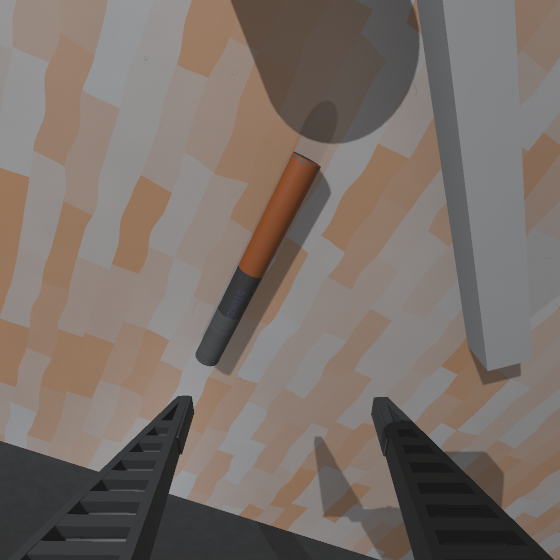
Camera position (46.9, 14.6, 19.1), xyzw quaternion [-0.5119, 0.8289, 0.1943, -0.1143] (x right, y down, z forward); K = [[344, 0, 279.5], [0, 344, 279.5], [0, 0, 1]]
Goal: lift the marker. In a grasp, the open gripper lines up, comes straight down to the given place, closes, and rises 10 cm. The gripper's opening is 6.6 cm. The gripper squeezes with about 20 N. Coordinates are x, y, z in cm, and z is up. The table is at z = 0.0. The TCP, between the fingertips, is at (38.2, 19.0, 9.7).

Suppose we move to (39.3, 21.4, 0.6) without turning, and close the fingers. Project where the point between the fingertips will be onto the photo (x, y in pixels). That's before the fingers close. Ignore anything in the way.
(239, 290)

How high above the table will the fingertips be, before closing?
0.6 cm

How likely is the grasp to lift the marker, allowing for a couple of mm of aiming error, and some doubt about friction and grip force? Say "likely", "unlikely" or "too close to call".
likely
